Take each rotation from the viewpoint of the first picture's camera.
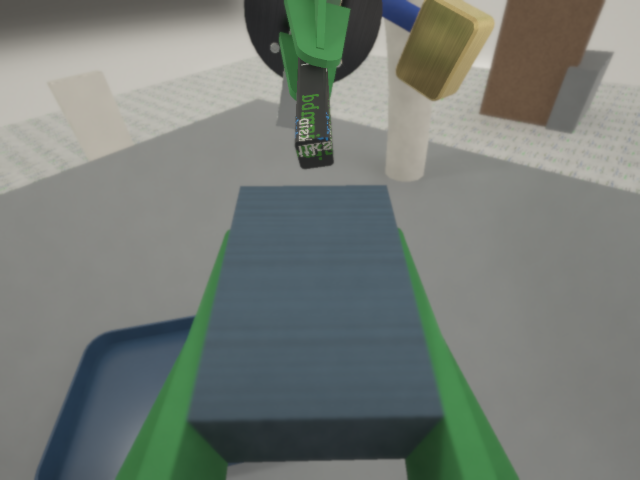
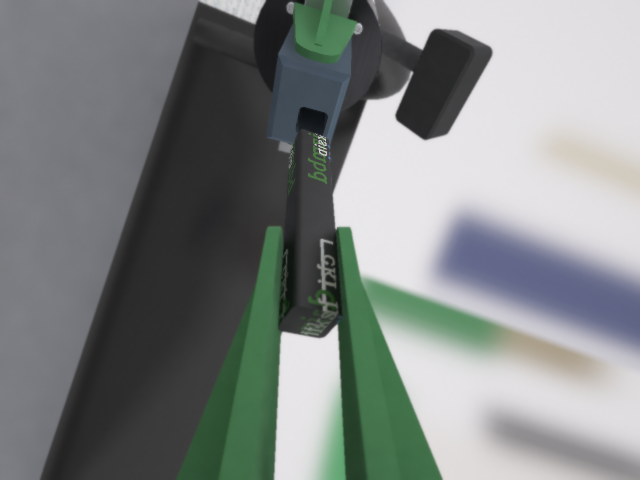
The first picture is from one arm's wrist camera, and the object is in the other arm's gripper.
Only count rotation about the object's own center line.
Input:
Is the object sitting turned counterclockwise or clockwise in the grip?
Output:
Counterclockwise

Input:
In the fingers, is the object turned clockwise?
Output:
No
